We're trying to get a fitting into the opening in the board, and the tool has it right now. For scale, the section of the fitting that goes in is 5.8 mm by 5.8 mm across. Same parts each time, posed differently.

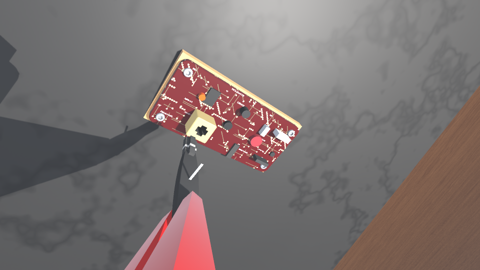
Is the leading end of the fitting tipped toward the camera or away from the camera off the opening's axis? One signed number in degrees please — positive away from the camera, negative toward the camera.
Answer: -5.0

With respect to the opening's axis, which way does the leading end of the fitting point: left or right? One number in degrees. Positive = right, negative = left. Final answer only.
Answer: 7.8

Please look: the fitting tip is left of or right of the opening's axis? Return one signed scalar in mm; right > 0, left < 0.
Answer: -6.5

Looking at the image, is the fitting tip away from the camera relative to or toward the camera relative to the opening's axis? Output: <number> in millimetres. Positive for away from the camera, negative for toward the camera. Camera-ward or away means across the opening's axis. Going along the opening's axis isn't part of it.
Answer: -6.7

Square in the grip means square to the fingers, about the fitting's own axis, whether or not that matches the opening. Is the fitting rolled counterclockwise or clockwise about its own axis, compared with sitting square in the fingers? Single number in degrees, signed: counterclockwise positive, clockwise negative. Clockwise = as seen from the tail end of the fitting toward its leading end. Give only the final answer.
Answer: 12.7

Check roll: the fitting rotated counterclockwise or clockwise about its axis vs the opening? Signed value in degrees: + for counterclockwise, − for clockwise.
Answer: 1.8
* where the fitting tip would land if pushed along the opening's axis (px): [187, 122]

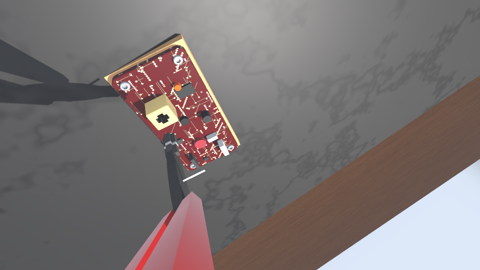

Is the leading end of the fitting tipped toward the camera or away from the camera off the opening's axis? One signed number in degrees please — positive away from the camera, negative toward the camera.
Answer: 0.0

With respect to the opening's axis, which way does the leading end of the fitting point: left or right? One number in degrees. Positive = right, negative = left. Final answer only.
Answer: 0.0

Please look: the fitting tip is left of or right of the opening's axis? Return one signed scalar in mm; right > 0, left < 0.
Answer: 1.4

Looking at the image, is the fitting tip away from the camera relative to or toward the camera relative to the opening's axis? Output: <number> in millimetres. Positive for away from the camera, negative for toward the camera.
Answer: -6.6
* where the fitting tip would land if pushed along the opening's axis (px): [163, 108]

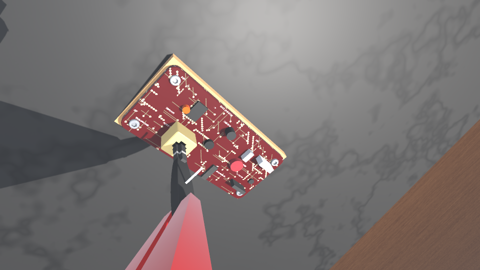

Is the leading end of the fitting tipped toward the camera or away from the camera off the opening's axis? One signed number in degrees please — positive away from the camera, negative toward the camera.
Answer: -0.2

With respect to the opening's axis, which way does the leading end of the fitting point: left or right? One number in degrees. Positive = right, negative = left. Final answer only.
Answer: 0.1

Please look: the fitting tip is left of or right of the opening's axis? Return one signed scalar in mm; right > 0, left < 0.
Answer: -0.1

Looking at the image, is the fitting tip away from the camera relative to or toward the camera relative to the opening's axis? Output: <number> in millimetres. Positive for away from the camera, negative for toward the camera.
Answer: 0.2

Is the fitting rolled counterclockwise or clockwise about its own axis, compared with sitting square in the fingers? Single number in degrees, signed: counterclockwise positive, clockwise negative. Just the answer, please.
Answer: 0.0

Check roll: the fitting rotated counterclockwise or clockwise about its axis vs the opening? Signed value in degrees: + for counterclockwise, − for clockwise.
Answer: 0.0
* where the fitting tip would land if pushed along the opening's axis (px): [179, 147]

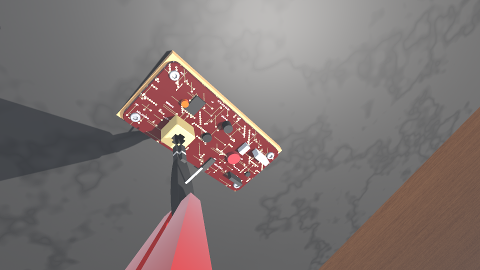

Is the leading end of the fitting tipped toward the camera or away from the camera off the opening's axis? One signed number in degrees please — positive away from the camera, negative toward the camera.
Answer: 0.0

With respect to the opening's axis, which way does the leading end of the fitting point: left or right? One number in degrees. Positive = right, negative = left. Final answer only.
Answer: 0.0

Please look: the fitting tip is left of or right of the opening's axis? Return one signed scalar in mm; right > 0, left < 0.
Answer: 0.0

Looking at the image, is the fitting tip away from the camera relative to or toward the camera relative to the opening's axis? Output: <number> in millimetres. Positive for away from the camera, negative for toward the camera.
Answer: 0.0

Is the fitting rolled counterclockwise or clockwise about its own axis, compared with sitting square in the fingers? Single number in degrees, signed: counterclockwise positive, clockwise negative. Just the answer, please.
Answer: 0.0

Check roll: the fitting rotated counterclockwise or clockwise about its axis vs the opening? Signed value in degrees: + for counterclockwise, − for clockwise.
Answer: 0.0
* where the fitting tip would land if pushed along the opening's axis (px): [178, 139]

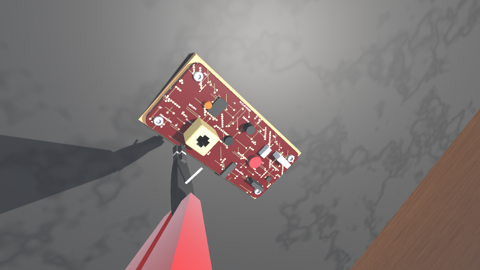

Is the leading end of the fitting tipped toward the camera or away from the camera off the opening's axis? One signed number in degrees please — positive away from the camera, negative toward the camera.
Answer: -5.3

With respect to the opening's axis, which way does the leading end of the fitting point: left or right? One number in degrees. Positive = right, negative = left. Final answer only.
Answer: 3.7

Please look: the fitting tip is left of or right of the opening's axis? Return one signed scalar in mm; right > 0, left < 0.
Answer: -12.1

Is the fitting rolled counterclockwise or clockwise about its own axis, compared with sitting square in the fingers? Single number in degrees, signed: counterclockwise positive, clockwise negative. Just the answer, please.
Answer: 0.0

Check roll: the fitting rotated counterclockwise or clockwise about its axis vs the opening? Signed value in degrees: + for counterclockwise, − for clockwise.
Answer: -0.2
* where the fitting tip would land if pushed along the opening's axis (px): [178, 146]

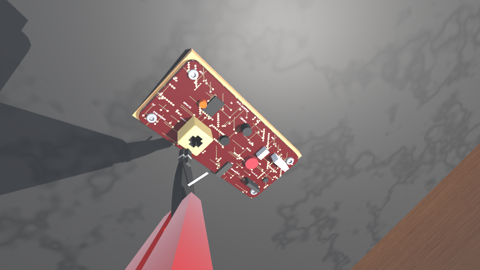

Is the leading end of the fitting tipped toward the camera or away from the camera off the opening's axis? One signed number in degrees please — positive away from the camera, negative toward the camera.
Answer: 1.8

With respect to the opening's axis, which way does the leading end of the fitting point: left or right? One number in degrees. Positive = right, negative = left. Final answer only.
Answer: 2.1

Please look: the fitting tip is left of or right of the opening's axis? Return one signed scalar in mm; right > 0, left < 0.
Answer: -5.5

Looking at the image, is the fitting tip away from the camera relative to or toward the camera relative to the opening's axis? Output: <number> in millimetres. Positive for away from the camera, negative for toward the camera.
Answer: 5.6

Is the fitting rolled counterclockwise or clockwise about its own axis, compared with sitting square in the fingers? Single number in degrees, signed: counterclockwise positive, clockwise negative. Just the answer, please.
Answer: -10.5

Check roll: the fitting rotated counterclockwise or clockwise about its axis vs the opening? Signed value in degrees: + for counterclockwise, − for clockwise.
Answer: -10.4
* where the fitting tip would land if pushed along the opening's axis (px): [185, 152]

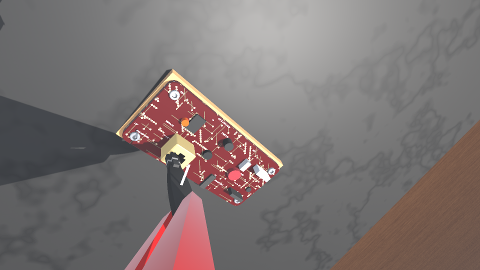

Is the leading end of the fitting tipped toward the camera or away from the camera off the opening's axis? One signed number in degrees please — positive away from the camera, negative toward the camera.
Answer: 6.5

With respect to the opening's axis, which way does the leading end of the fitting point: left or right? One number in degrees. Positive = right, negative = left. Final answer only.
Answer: -5.7

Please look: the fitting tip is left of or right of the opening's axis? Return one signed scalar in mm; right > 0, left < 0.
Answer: -3.4

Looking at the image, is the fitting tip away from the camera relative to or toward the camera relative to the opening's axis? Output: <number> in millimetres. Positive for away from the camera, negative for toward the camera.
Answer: -3.0

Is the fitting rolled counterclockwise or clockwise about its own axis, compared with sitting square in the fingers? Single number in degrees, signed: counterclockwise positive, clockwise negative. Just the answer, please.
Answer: 21.7

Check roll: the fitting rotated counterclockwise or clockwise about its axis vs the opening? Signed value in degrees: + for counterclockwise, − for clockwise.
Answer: 21.6
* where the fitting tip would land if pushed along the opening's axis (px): [171, 154]

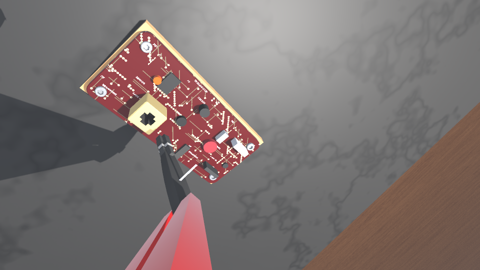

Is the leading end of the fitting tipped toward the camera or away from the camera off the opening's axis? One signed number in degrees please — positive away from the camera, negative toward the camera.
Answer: -8.9

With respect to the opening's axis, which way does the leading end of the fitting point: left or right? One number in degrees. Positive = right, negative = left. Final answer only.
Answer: -12.1

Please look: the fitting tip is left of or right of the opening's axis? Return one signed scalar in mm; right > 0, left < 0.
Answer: 6.9

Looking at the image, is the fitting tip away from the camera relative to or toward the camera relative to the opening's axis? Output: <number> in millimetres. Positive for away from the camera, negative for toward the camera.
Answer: 6.2

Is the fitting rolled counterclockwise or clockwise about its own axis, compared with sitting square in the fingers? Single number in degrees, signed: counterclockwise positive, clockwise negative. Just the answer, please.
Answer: 0.0

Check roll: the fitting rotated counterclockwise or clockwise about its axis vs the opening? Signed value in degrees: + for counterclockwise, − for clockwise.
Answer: 4.0
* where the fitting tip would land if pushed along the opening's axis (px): [162, 131]
